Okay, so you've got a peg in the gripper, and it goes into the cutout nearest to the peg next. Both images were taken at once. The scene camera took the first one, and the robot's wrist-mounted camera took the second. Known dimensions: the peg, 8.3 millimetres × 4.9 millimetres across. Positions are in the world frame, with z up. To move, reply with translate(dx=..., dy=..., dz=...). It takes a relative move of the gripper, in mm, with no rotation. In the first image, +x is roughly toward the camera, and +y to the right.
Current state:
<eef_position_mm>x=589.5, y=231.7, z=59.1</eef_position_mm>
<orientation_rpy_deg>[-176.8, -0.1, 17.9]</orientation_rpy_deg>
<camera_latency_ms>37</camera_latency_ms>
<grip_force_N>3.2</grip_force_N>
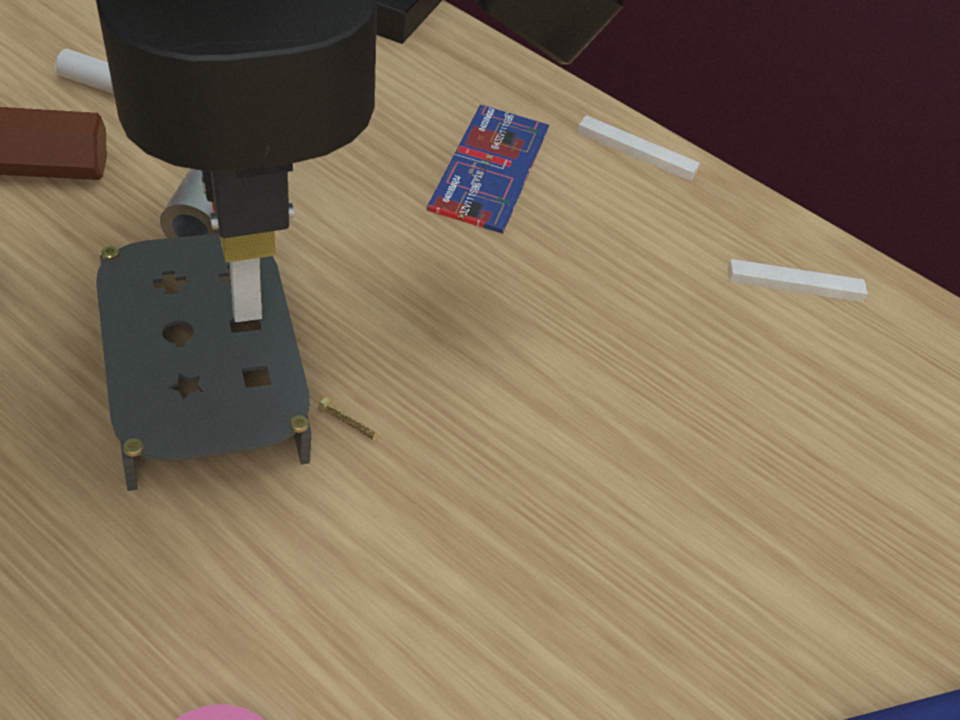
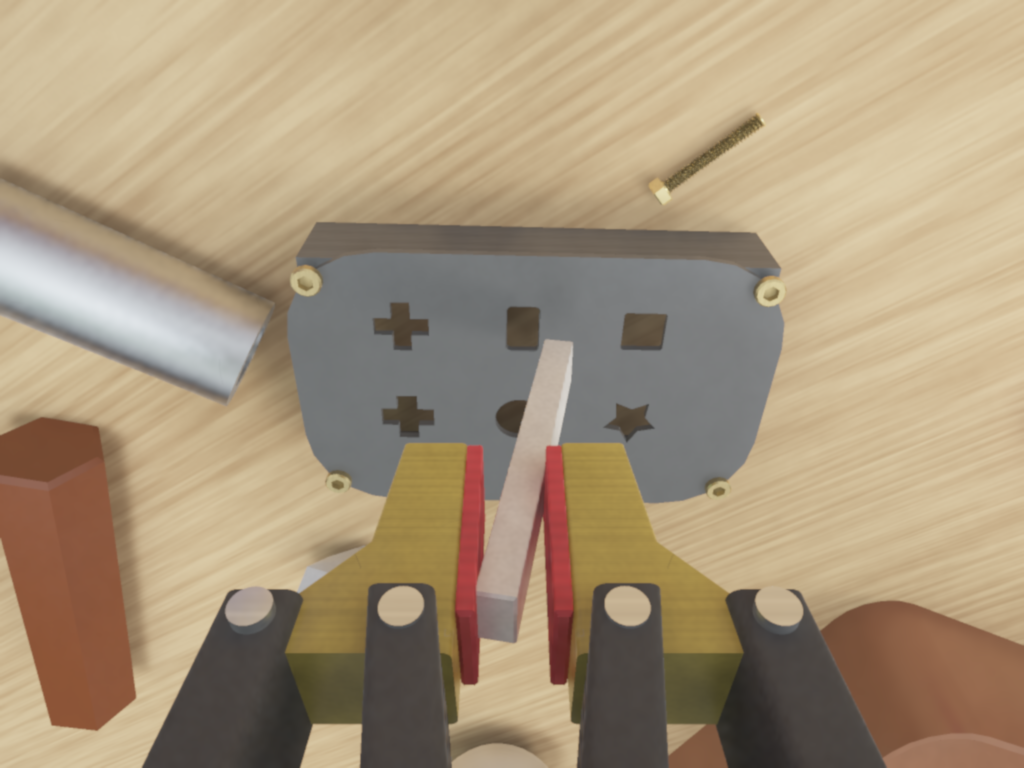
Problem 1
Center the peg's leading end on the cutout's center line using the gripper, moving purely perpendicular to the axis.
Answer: translate(dx=-5.9, dy=-1.7, dz=0.0)

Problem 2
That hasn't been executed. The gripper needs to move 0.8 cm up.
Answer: translate(dx=0.0, dy=0.0, dz=8.0)
